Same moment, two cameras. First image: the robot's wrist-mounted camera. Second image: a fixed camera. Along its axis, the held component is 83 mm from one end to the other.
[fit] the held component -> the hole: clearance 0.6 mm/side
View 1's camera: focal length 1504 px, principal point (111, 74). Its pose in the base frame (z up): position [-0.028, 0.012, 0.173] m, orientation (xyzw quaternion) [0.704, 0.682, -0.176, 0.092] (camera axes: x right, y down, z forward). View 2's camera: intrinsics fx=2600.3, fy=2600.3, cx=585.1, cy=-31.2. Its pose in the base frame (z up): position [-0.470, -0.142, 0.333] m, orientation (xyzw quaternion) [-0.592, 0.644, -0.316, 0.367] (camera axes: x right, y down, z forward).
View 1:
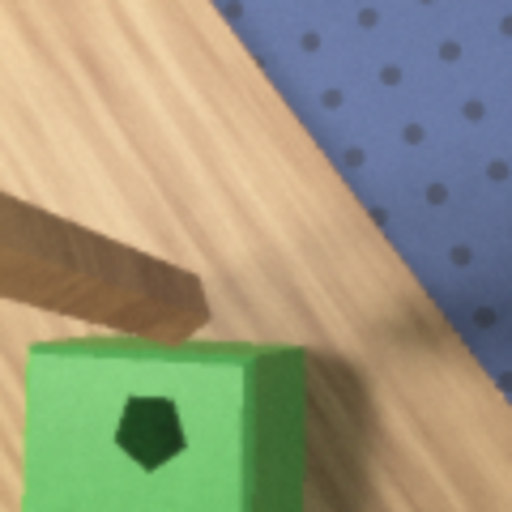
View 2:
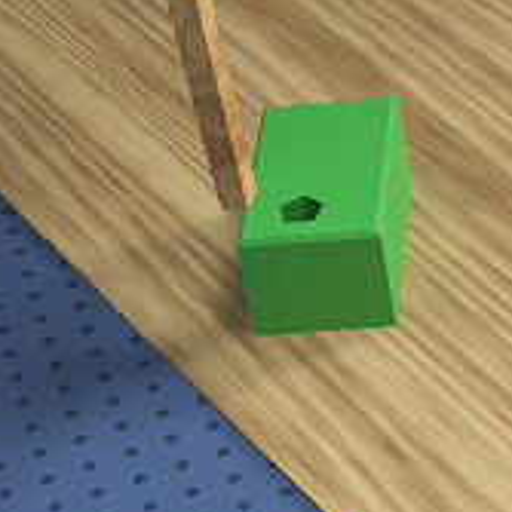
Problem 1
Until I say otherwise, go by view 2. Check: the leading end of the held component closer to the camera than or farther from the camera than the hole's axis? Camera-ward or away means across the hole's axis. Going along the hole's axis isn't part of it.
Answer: Closer
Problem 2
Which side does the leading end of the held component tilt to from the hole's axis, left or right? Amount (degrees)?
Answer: Right, 1°
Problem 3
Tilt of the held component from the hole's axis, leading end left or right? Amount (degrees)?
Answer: Right, 1°
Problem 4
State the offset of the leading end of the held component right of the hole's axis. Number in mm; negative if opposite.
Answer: -13.1
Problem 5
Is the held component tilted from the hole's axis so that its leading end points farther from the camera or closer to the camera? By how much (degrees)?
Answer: Farther, 9°
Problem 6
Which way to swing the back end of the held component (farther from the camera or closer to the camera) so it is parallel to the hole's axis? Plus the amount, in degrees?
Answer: Farther, 9°
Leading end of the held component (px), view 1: (177, 307)
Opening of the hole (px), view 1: (150, 431)
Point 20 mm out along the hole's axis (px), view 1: (90, 449)
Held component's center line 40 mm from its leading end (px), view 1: (34, 257)
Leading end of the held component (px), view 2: (236, 196)
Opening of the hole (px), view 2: (301, 210)
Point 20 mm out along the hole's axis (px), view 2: (286, 137)
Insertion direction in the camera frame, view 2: [0.10, 0.84, 0.53]
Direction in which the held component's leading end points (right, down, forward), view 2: [0.09, 0.75, 0.65]
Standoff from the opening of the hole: 17.5 mm
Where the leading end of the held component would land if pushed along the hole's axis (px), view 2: (250, 260)
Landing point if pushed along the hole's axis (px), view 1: (222, 303)
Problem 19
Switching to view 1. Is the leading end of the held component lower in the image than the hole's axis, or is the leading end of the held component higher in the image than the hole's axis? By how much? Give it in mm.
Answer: Higher, 14.0 mm
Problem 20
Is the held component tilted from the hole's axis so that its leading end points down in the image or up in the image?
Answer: Down
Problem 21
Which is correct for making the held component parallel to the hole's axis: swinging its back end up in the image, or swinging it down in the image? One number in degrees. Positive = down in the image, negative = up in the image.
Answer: 8
